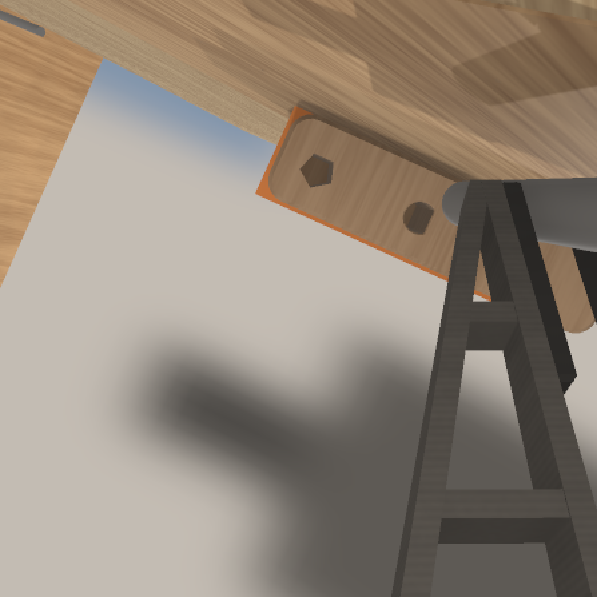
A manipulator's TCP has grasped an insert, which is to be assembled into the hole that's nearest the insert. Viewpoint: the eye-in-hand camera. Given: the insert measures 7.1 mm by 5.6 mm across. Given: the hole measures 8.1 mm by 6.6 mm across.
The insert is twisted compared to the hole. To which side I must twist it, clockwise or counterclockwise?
Clockwise

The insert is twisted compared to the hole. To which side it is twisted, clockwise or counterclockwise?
Counterclockwise

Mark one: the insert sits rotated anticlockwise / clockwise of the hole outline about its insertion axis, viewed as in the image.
anticlockwise

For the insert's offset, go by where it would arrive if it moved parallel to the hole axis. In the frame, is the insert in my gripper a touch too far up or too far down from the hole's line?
up

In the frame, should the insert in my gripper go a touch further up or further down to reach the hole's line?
down

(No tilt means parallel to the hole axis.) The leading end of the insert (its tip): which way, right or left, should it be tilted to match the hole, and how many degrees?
Right, 3°

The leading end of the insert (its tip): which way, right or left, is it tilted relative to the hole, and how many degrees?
Left, 3°

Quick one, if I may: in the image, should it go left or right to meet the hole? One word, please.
right

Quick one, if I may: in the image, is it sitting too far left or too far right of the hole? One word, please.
left

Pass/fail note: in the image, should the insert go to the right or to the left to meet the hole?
To the right
